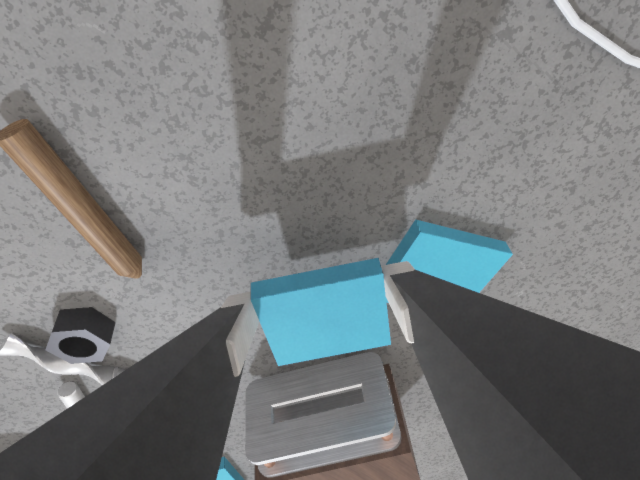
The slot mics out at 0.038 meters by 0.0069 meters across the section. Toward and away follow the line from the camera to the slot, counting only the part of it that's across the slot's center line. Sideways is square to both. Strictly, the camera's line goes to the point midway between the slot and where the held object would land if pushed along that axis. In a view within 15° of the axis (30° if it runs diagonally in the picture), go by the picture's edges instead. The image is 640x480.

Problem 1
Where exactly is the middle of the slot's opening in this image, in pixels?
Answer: [317, 403]
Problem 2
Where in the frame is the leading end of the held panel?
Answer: [333, 347]
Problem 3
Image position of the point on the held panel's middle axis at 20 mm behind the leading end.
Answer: [323, 310]
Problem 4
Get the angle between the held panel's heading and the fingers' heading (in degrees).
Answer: 56
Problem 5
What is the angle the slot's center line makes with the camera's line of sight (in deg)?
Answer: 30
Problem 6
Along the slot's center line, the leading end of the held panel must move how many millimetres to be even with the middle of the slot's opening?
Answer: 44.6 mm
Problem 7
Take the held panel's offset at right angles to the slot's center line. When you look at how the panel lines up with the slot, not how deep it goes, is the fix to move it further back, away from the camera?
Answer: Yes
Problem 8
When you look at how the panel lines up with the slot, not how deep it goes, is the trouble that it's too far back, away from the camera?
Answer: No
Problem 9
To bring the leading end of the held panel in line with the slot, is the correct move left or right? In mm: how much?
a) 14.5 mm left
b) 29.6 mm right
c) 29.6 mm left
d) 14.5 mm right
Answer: a
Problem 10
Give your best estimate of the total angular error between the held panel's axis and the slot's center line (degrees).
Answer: 5
